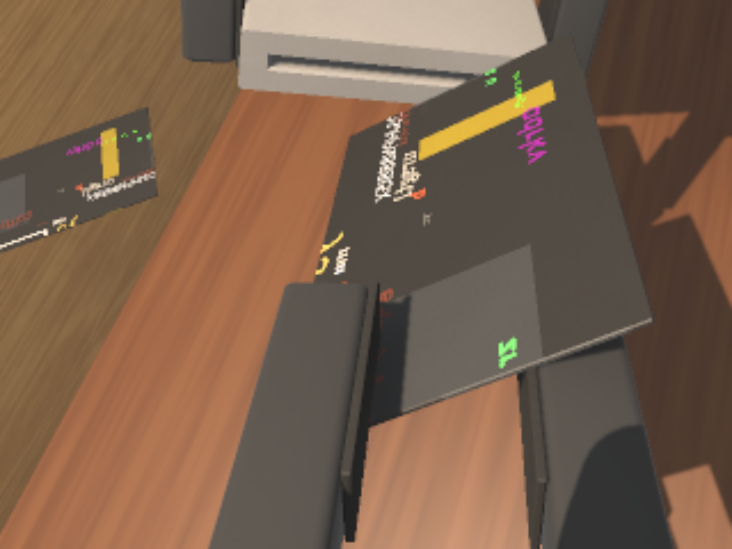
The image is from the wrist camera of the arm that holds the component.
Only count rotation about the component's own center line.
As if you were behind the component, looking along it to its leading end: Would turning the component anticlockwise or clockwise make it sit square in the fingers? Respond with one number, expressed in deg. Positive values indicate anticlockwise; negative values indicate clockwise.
-29.3

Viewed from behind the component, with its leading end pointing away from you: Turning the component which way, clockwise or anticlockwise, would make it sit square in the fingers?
clockwise

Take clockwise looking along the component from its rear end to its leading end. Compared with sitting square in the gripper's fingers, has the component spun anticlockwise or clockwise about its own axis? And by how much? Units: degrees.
29.3° anticlockwise
